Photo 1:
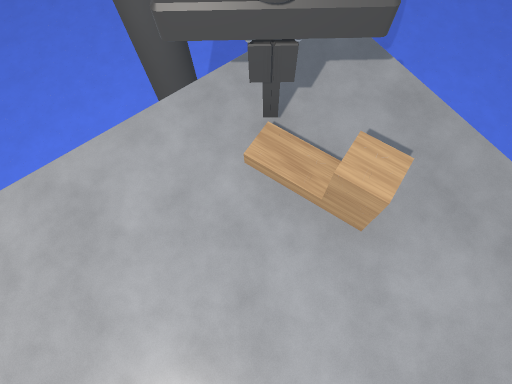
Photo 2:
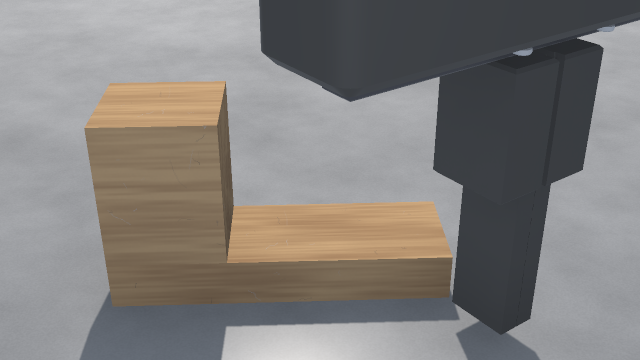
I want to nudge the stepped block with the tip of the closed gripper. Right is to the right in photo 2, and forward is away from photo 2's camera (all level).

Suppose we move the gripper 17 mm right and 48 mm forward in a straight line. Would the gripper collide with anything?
No
